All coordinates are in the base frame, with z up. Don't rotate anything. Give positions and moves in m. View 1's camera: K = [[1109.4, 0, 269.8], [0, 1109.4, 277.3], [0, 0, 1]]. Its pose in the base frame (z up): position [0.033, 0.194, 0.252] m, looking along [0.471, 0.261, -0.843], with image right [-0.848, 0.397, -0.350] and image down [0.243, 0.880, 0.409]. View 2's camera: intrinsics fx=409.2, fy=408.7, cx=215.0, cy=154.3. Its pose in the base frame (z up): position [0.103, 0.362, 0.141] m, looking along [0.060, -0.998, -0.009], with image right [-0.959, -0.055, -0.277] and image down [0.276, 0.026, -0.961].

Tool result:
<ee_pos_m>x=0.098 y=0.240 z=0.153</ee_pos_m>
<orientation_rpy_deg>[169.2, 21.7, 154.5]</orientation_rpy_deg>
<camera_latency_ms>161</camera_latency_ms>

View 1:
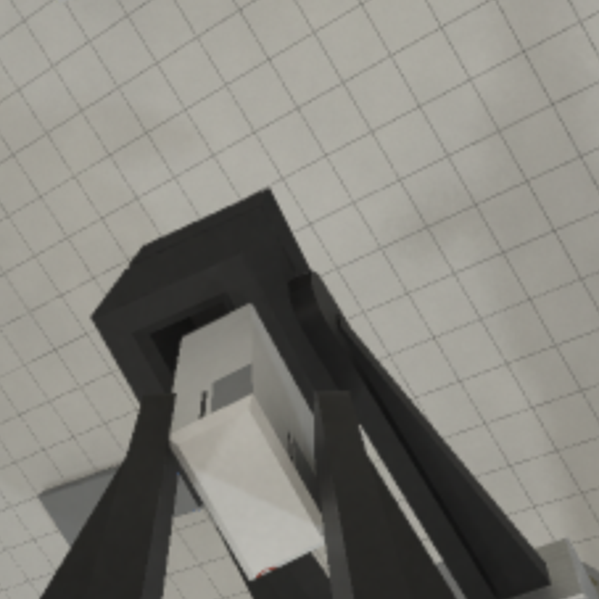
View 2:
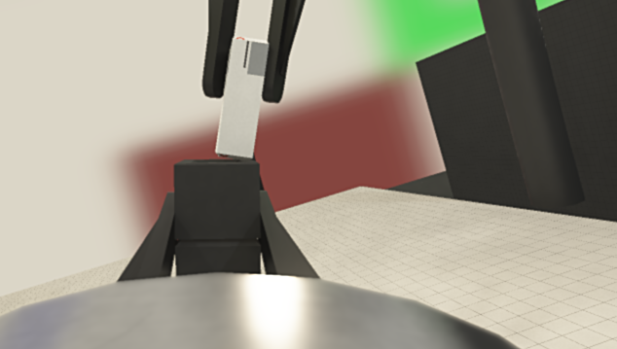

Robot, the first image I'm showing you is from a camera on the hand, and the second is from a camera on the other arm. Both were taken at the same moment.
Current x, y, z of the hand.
x=0.098 y=0.240 z=0.153
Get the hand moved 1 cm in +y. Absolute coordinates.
x=0.098 y=0.250 z=0.153
